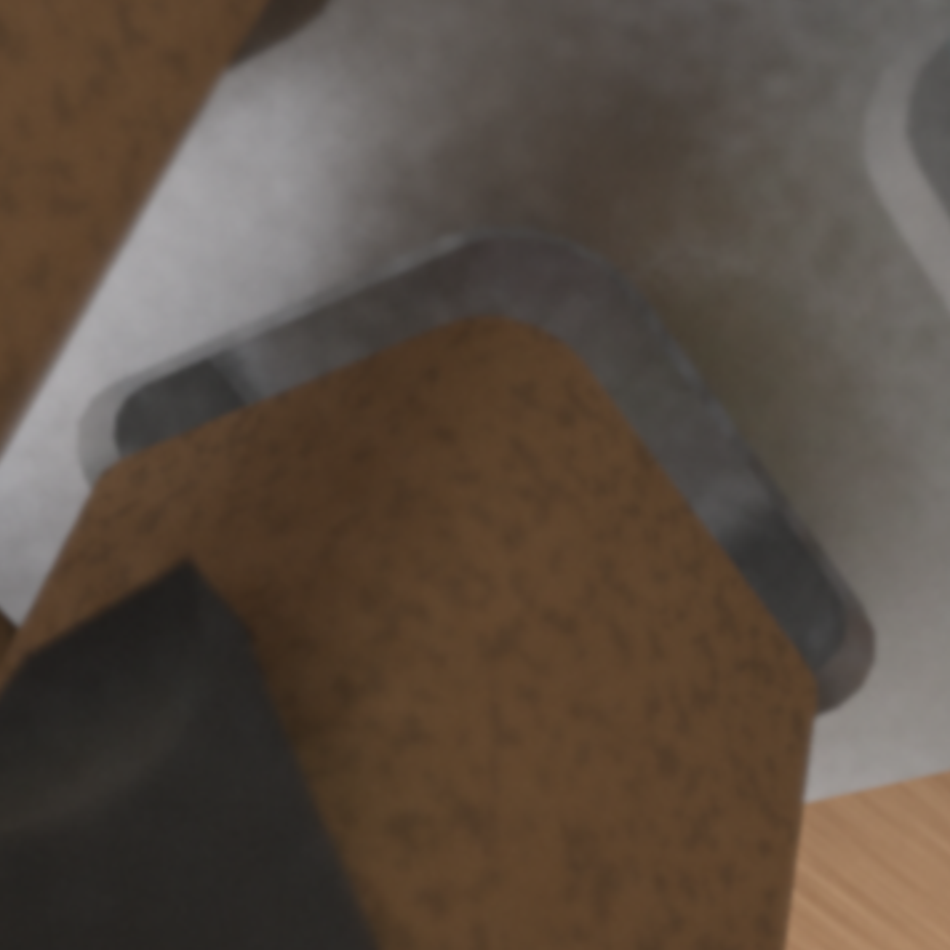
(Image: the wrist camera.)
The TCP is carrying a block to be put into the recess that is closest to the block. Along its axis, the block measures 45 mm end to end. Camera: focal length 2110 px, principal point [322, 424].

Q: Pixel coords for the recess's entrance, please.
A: [464, 553]
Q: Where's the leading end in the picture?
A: [448, 595]
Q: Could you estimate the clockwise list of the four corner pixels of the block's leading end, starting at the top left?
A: [73, 483], [528, 294], [836, 711], [386, 827]
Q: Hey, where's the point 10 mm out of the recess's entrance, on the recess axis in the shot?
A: [418, 696]
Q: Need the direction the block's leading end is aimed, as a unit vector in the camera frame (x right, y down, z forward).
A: [0.26, -0.64, 0.72]
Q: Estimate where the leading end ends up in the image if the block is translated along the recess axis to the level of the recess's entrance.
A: [460, 555]
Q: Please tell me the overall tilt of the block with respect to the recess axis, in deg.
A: 1
